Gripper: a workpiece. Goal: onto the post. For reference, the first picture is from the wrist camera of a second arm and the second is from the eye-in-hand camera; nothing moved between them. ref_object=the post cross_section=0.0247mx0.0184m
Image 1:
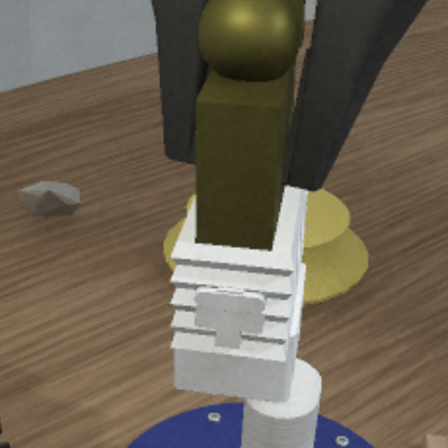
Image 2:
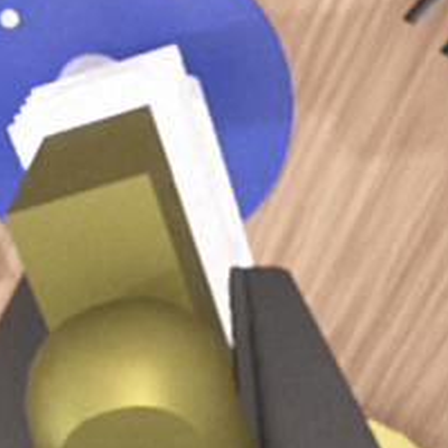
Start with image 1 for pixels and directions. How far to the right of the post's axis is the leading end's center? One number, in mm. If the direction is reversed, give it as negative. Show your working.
Leading end at [240, 355], post at [284, 380]
Gap along the axis ≈ 0.1 mm
Pushed straight on, it lands at [240, 355]
Its miss has a component of 46.3 px to the left
Scale that way ≈ 3.94 px/mm
Offset = 46.3 / 3.94 = 11.8 mm
Answer: -11.8
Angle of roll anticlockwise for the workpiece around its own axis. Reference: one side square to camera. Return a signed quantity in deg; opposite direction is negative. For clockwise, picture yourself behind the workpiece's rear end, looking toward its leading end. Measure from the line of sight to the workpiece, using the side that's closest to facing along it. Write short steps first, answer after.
Across its leading end, its midline runs from [185, 348] to [295, 362]
Square to the camera, that would run from [184, 352] to [295, 359]
So it's rolled about 6° clockwise
Answer: -6
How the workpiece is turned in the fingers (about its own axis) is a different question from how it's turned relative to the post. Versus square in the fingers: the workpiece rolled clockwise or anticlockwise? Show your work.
Across its leading end, its midline runs from [185, 348] to [295, 362]
Square in the fingers, that would run from [191, 339] to [291, 372]
So it's rolled about 18° anticlockwise
Answer: anticlockwise
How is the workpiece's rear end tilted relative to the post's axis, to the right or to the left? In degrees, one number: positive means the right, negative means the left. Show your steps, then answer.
Leading end at [240, 355]
50 mm back along its center line: [248, 176]
If it were straight, that would be at [248, 176]
The difference has a component of 0.2 px to the right
At about 4.39 px/mm, that's 0.2 / 4.39 = 0.0 mm
Its rear end leans asin(0.0 / 50) = 0° that way
Answer: 0
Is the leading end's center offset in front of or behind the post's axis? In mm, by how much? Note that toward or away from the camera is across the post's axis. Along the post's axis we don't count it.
behind, 8.9 mm
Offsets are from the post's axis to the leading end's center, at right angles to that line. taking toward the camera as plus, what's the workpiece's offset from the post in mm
-8.9 mm
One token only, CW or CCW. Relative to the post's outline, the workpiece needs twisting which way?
CW
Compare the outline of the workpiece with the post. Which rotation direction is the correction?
Clockwise
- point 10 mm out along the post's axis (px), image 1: [287, 347]
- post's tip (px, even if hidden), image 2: [82, 156]
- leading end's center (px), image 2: [152, 175]
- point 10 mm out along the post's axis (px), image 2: [77, 172]
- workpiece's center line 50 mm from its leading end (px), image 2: [150, 288]
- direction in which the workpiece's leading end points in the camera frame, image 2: [0.00, -0.33, 0.94]
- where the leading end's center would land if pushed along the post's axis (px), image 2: [152, 175]
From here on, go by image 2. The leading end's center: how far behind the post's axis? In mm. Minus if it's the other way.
1.7
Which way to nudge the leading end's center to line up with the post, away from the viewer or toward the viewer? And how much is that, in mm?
toward, 1.7 mm
